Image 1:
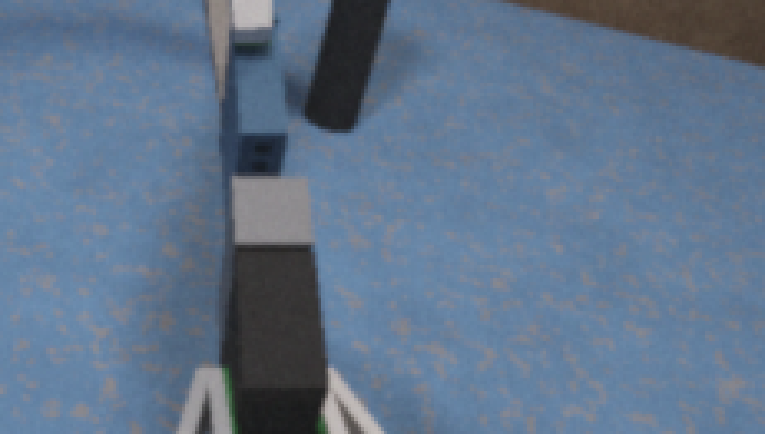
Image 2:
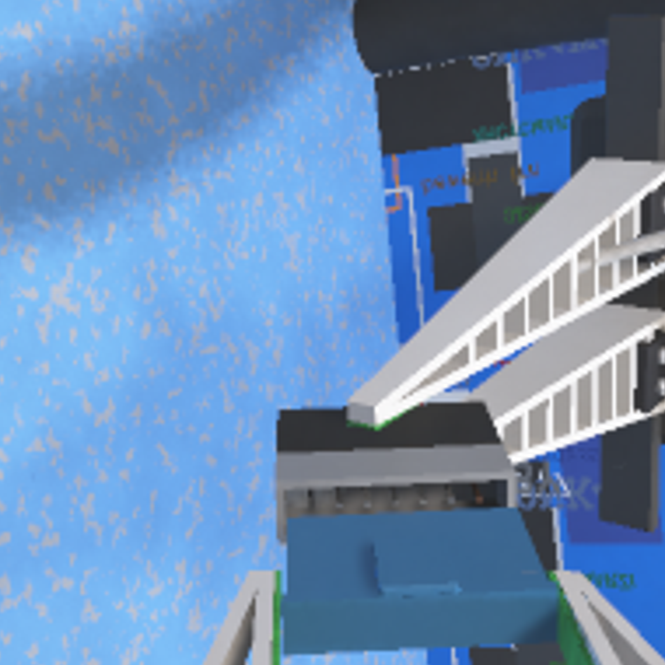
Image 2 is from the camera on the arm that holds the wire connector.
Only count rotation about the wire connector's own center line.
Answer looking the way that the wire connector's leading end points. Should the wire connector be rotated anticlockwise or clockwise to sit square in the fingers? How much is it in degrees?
clockwise, 3°
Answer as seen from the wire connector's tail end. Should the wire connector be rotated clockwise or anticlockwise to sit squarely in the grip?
clockwise
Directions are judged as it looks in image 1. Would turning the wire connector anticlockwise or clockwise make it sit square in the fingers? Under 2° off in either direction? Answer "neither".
anticlockwise
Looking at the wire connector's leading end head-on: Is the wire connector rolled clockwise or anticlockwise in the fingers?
clockwise
